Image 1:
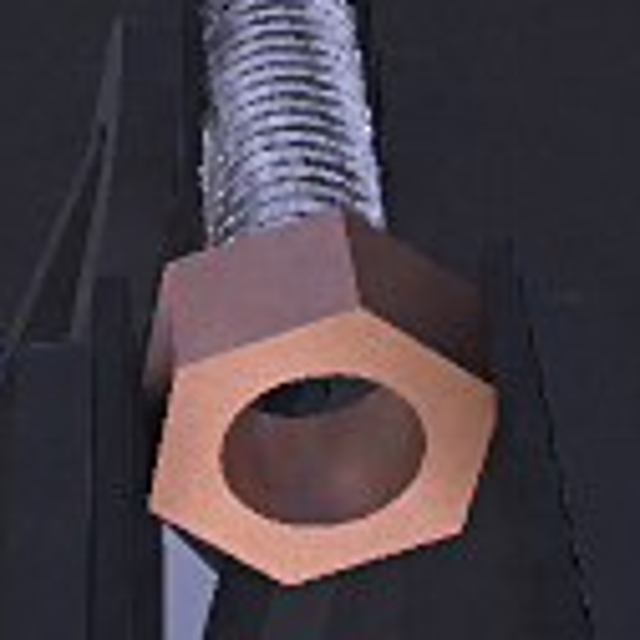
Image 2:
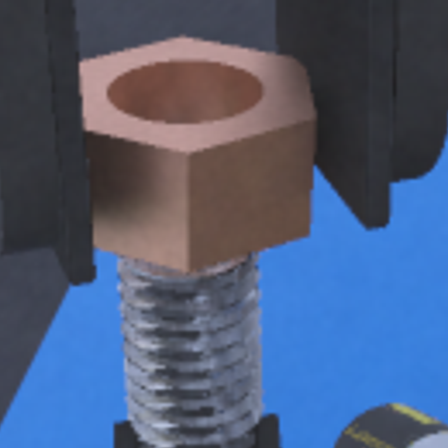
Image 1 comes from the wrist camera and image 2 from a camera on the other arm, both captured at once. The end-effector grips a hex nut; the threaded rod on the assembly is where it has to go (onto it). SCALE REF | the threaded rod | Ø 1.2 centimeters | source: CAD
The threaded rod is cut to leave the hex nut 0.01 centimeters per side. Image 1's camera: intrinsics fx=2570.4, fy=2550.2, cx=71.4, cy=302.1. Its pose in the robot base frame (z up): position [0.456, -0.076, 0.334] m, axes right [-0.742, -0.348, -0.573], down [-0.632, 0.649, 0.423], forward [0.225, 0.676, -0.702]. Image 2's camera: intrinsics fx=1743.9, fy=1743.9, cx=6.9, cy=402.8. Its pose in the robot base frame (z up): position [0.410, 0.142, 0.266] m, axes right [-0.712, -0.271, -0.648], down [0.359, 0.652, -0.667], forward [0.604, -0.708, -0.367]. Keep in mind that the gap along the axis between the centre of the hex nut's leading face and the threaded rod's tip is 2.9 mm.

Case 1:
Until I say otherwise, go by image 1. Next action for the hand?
Tilt the hex nut's rear end 3° left, pivoting on its leading end. Then slide it straight on.
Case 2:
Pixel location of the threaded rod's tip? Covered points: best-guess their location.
(302, 313)
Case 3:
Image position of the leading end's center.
(304, 343)
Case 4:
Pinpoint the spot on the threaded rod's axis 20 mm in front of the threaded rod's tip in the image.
(322, 534)
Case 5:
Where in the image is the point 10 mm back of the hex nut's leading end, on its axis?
(322, 450)
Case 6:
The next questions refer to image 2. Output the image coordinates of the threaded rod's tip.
(186, 238)
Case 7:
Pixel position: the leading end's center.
(184, 208)
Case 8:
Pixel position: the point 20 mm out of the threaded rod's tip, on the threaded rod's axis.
(175, 6)
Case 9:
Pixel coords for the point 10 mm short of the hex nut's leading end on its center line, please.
(185, 93)
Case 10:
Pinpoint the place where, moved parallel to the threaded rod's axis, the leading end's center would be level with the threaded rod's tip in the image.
(186, 239)
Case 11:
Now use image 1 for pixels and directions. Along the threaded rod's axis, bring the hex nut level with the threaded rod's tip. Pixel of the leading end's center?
(301, 314)
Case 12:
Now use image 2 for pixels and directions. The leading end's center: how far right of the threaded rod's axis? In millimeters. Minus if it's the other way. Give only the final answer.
0.0
